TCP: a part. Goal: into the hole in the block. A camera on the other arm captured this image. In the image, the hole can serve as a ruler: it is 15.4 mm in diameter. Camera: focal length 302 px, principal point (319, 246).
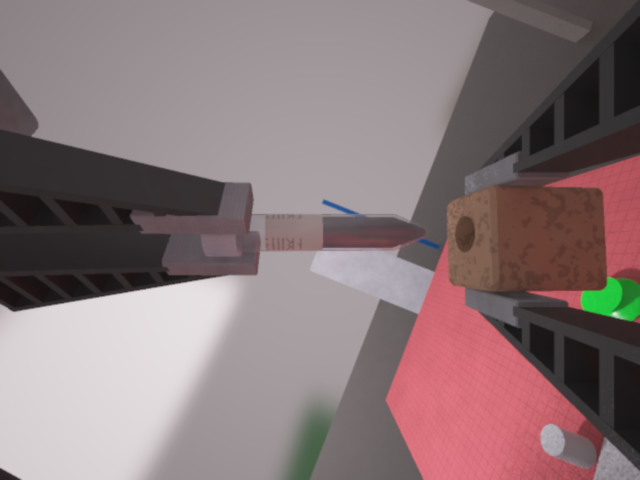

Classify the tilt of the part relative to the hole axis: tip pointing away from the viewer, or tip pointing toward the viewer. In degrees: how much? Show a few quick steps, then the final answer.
If it were straight, the part would be seen about 67° from end-on
It's seen about 66° from end-on
Its tail end leans 67 - 66 = 1° toward the viewer, so its tip points away from the viewer
Answer: away, 1°
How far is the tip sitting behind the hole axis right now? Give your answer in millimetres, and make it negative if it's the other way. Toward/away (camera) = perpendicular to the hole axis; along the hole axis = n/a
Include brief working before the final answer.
Tip at (426, 232), hole at (464, 234)
Gap along the axis ≈ 18.5 mm
Pushed straight in, it lands at (470, 232)
Its miss has a component of 5.9 px toward the viewer
Scale that way ≈ 1.35 px/mm
Offset = 5.9 / 1.35 = 4.4 mm
Answer: -4.4
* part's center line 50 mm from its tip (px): (301, 232)
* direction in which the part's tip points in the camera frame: [1.00, -0.01, 0.08]
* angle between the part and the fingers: 1°
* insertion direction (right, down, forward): [1.00, 0.00, 0.07]
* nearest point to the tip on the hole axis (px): (421, 233)
